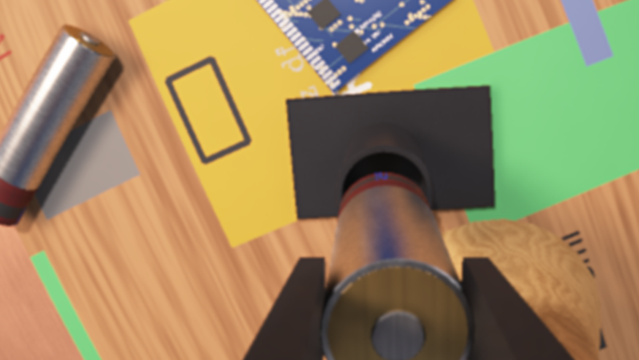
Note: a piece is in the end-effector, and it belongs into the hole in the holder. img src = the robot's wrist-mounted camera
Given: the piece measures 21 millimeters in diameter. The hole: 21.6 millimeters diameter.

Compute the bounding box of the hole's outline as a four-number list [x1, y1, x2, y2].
[341, 151, 427, 235]

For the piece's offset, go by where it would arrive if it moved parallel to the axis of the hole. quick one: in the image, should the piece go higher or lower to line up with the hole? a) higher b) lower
a

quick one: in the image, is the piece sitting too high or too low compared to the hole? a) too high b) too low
b

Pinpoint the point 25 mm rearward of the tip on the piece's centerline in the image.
(387, 246)

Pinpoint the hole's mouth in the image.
(384, 194)

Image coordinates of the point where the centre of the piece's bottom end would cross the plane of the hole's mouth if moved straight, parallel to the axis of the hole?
(384, 201)

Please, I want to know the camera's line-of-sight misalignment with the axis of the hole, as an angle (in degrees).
12°

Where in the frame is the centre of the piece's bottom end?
(384, 218)

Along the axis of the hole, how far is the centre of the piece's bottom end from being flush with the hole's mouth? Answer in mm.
Can't tell exactly when looking along the axis: probably 6 to 25 mm. A side view would settle it.

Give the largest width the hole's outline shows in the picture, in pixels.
86 px

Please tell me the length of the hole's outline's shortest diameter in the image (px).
84 px

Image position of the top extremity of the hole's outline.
(384, 151)

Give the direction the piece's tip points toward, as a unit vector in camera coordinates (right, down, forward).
[0.00, -0.23, 0.97]
